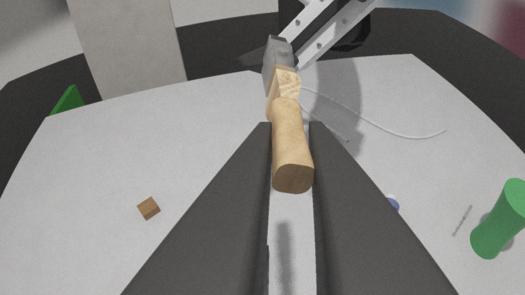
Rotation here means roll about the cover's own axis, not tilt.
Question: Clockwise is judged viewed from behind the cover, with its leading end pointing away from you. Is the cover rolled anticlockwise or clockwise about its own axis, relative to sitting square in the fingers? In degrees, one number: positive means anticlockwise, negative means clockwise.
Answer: -18
